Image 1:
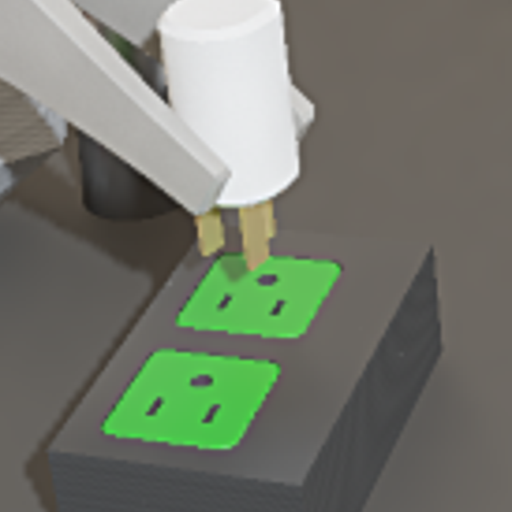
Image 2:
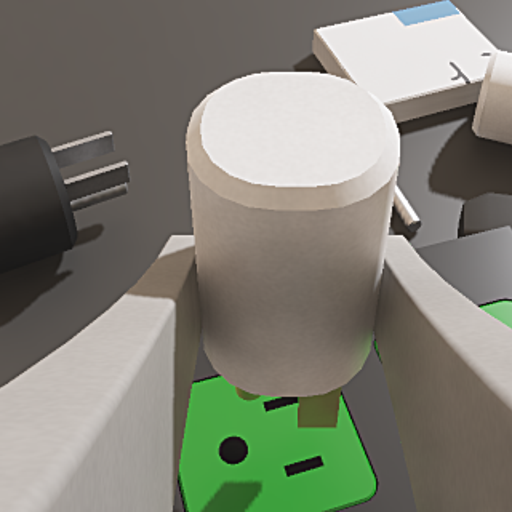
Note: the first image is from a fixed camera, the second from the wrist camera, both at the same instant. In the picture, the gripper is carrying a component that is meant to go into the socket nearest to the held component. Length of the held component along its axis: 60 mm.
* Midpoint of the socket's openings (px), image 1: (259, 293)
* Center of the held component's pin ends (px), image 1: (249, 247)
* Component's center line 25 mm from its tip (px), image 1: (236, 149)
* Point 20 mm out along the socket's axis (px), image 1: (249, 217)
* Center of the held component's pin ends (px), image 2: (284, 389)
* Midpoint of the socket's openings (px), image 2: (265, 440)
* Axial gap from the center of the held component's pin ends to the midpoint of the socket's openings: 14.4 mm
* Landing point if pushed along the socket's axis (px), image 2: (283, 432)
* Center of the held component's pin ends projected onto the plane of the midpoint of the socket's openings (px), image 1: (256, 301)
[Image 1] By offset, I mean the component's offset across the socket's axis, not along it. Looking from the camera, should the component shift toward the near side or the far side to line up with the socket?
Far side
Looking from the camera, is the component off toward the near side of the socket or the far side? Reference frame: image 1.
Near side
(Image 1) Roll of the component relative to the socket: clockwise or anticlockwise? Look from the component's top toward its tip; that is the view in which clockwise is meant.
Clockwise
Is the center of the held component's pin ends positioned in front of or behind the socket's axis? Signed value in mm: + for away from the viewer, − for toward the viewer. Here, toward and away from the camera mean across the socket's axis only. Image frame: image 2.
1.8
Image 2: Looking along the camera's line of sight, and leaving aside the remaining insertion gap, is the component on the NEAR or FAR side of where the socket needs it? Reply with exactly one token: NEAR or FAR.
FAR
